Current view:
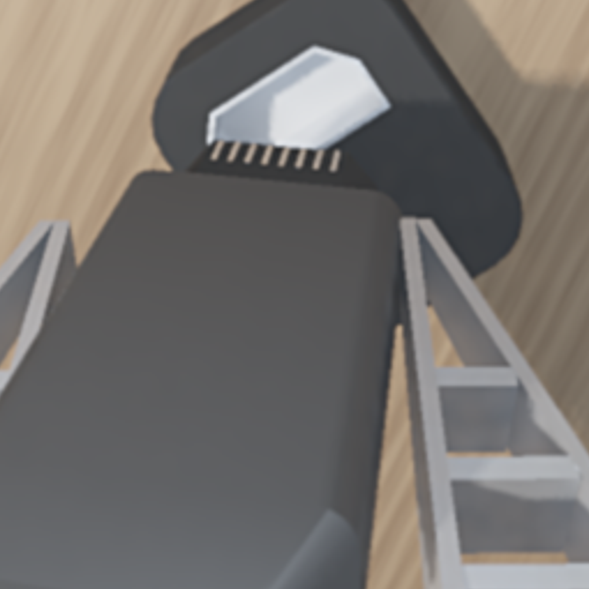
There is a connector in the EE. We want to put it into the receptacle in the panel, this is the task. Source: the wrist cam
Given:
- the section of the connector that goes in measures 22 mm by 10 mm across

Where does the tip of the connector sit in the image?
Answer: (280, 184)

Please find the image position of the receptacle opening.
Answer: (287, 117)

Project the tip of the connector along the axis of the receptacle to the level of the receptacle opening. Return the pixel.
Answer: (289, 119)

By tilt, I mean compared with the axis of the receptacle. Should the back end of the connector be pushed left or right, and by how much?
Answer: Right, 7°

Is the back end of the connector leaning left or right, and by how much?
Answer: Left, 7°

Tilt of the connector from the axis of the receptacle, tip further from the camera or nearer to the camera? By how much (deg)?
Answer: nearer, 6°

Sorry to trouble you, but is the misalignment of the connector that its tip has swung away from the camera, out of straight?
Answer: No

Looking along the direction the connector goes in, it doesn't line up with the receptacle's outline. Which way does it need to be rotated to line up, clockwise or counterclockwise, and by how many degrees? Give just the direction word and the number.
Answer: counterclockwise 34

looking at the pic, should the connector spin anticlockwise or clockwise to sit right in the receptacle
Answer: anticlockwise
